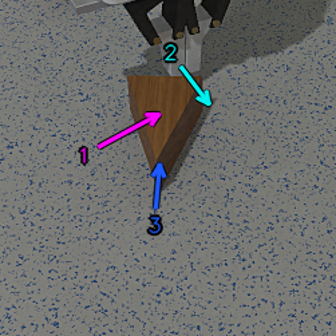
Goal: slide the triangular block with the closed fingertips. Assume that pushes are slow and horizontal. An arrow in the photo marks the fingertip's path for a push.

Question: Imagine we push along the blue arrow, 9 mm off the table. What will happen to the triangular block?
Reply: It slides along with almost no turn.
